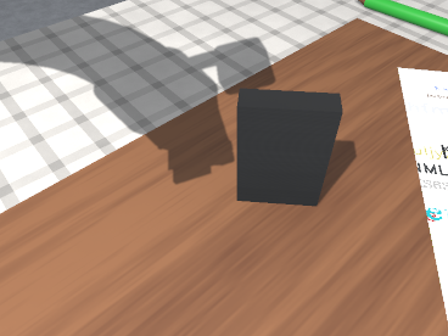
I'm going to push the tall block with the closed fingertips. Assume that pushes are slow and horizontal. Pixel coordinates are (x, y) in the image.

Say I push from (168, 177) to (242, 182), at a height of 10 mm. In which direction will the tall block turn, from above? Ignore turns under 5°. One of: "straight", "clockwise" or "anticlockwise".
straight
